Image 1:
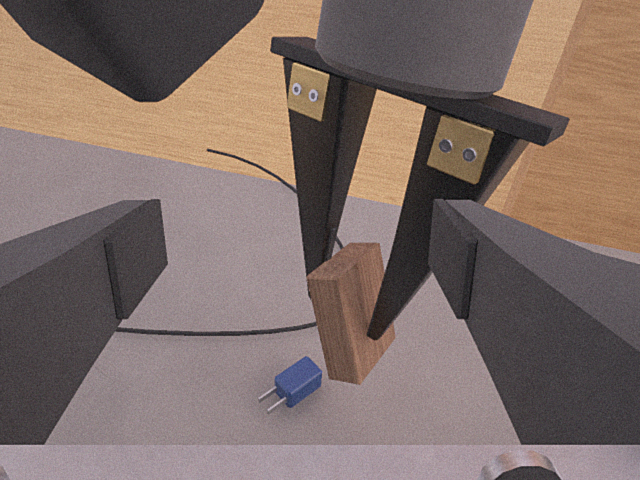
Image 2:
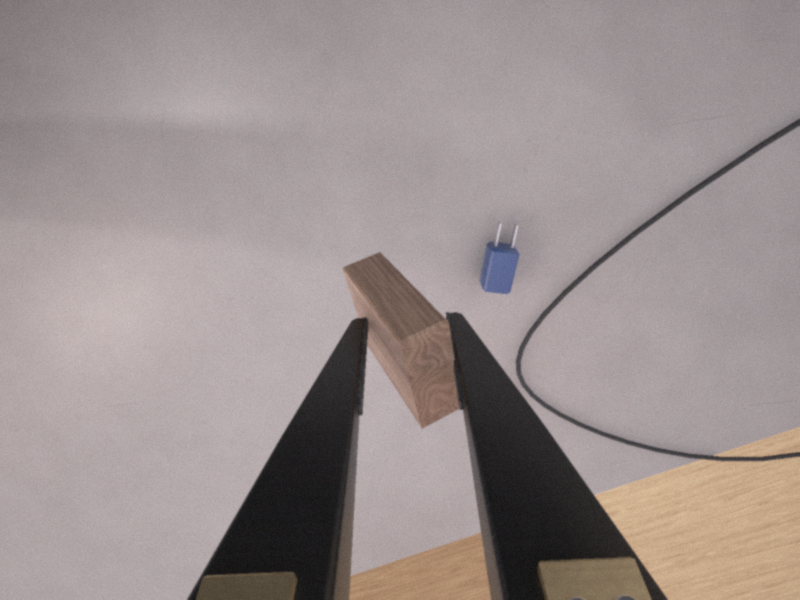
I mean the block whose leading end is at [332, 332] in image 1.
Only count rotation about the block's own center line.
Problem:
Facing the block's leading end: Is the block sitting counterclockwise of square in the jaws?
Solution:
Yes
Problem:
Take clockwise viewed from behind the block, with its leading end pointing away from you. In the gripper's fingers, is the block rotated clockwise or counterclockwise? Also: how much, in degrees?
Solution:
25° clockwise
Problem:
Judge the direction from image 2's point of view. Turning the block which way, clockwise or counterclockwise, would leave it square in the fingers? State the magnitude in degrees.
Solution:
25° clockwise
